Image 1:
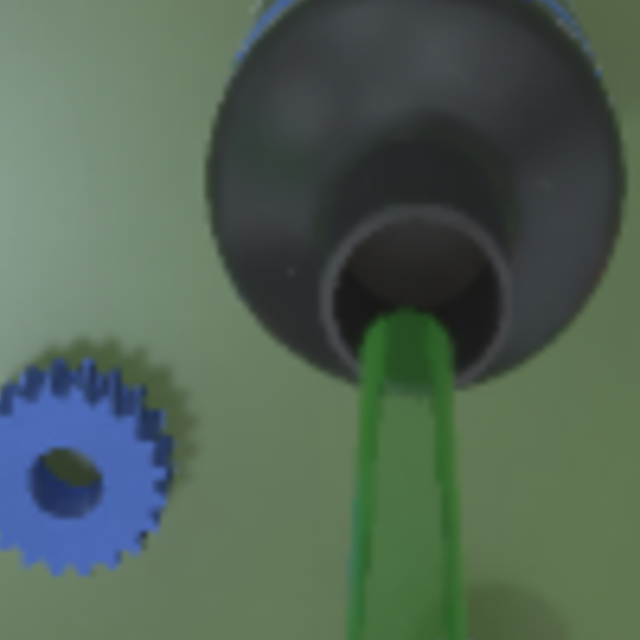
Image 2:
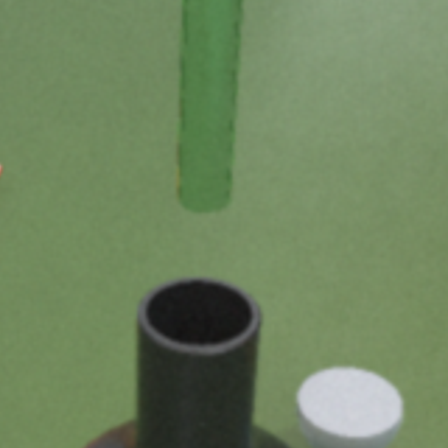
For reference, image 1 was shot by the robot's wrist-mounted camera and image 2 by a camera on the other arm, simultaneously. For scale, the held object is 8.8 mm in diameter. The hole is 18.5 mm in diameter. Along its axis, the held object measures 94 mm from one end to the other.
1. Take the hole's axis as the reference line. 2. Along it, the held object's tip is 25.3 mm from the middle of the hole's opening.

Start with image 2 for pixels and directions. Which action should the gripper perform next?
It's lined up and straight, so guide it straight in.
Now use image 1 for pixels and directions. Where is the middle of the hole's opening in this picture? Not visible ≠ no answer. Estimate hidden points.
(417, 304)
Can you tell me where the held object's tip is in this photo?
(407, 354)
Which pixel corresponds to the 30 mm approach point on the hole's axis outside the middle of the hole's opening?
(419, 395)
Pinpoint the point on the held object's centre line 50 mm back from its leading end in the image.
(406, 556)
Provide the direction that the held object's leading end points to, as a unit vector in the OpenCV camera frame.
[0.00, -0.50, 0.87]
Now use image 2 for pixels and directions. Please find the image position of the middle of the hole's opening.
(199, 312)
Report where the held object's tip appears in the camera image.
(203, 197)
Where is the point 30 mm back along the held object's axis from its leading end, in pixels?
(211, 25)
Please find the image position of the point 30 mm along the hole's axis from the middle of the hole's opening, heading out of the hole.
(205, 163)
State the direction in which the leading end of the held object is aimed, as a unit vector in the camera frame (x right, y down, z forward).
[0.00, 0.79, 0.61]
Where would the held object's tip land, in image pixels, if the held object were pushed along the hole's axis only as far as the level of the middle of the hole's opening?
(198, 322)
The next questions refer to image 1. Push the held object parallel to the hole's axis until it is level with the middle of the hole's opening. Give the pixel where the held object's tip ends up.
(406, 281)
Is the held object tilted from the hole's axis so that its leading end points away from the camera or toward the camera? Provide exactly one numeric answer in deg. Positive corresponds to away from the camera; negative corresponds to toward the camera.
0
